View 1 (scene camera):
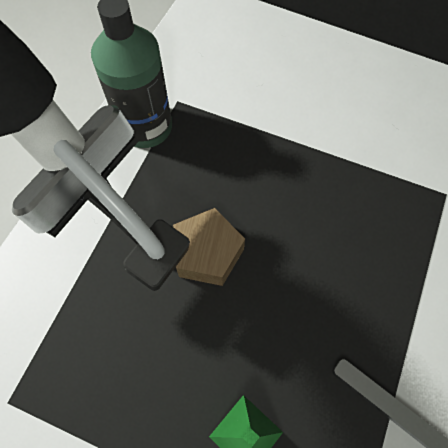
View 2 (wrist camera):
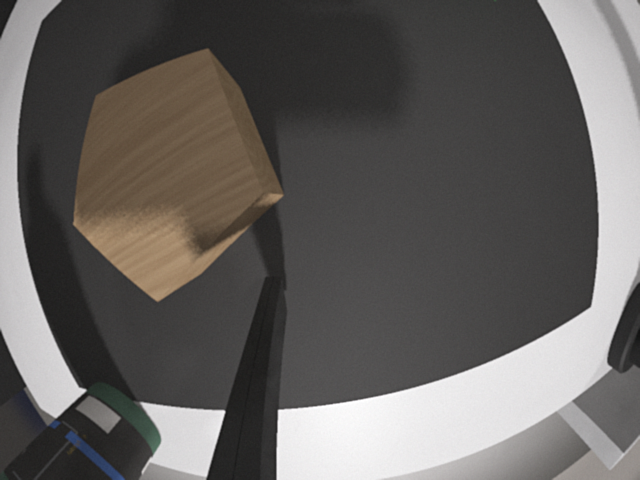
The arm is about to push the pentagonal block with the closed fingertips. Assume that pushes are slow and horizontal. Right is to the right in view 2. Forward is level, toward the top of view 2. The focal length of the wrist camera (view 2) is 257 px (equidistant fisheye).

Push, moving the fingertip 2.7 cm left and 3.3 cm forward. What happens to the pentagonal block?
It slides along with almost no turn.

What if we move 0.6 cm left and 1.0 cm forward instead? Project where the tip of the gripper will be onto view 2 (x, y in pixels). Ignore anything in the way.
(259, 262)

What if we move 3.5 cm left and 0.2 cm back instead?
(191, 291)

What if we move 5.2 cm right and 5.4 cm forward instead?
(423, 141)
